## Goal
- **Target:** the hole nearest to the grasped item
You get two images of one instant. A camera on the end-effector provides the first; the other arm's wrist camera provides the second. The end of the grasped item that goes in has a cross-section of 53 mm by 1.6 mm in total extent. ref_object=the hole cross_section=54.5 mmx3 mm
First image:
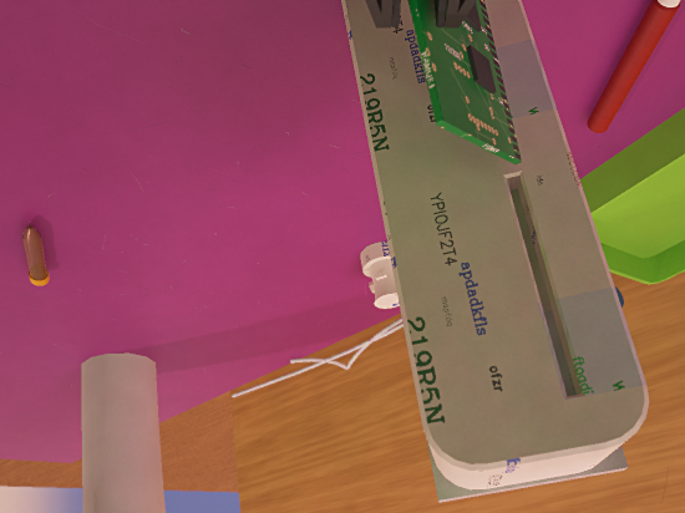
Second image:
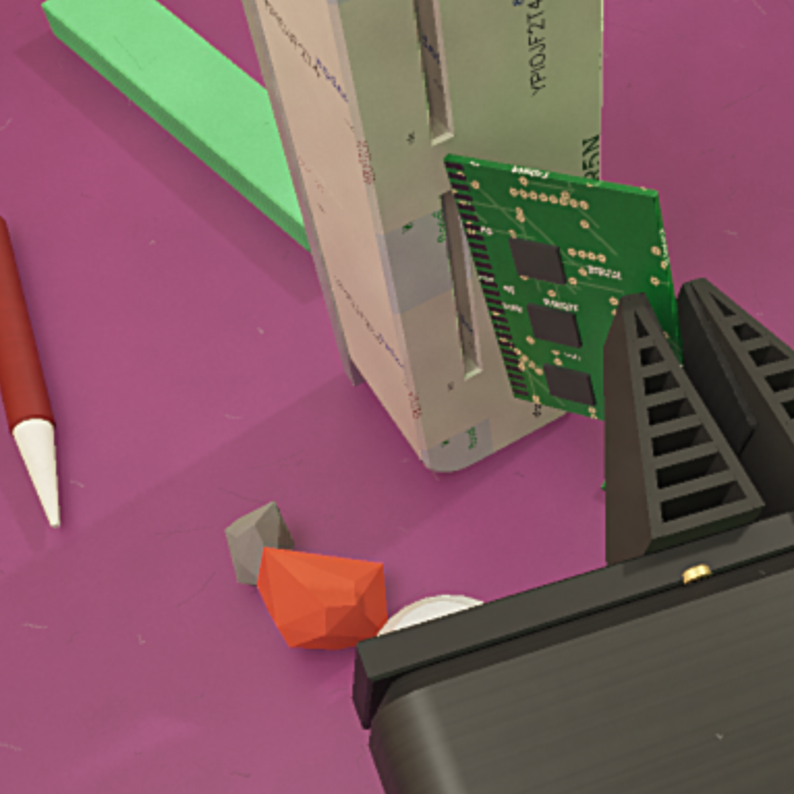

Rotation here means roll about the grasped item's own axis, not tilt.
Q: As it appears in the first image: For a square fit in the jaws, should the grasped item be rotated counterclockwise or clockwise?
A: Clockwise
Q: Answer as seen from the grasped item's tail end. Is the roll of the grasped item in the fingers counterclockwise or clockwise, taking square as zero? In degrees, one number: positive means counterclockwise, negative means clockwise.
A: 15
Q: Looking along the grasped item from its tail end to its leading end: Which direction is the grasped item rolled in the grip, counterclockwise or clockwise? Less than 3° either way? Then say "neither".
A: Counterclockwise
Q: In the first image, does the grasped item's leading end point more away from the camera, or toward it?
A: Away
